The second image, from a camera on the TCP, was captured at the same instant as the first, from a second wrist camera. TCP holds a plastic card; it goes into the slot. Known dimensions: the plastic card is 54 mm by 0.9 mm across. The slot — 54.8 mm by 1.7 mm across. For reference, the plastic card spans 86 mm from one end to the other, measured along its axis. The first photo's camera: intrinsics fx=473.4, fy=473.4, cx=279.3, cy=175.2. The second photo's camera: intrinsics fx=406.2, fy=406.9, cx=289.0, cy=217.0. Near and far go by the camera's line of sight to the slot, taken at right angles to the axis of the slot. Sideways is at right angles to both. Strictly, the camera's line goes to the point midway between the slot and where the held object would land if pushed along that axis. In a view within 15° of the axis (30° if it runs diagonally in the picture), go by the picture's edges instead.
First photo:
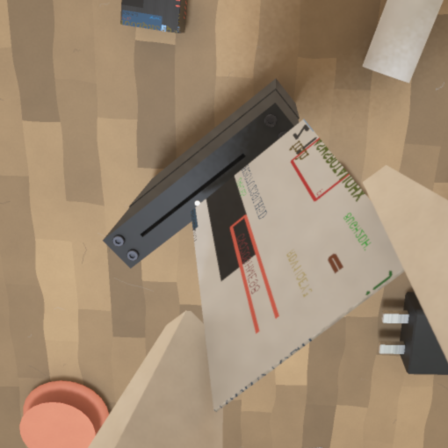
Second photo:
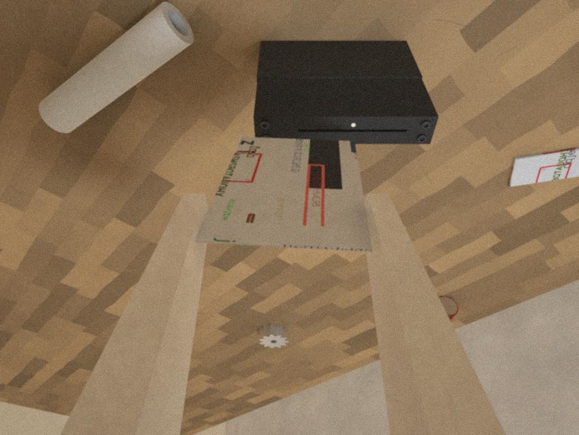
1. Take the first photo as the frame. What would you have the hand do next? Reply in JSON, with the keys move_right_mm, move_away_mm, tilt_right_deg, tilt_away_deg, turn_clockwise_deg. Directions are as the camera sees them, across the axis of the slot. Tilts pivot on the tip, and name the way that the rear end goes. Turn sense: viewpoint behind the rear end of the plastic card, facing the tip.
{"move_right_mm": -15.6, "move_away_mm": 22.8, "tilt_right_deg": -15, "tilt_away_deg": -4, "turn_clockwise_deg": 0}
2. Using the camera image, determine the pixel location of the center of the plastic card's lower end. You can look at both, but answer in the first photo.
(247, 166)
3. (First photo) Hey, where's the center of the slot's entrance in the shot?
(191, 196)
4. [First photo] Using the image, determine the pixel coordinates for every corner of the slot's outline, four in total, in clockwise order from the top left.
(141, 233), (241, 154), (244, 157), (143, 236)
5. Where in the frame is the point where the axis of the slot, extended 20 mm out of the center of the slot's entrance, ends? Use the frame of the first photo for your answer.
(181, 215)
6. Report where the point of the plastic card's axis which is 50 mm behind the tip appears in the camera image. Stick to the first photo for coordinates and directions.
(276, 242)
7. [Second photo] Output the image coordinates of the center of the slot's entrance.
(352, 130)
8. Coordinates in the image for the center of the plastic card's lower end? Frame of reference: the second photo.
(298, 139)
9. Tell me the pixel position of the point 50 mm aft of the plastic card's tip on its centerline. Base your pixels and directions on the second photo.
(290, 189)
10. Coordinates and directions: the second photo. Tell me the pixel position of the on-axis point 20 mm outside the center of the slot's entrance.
(357, 155)
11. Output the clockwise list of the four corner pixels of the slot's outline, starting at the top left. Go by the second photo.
(299, 129), (406, 129), (405, 132), (299, 132)
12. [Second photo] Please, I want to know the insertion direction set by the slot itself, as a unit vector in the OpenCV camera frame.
[0.00, -0.73, 0.68]
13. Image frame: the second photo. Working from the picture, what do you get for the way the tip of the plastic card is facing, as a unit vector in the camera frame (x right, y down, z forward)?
[0.07, -0.53, 0.84]
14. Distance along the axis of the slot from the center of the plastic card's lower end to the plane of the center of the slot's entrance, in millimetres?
10.5 mm
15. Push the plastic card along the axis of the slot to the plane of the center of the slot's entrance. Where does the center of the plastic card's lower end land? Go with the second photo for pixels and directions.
(297, 126)
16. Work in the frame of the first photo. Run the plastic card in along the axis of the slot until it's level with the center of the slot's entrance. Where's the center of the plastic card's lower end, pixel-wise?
(248, 158)
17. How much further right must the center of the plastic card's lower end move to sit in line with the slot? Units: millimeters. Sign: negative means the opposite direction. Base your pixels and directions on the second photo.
26.9
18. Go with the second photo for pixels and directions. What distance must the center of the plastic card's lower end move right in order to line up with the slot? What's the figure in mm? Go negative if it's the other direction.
26.9
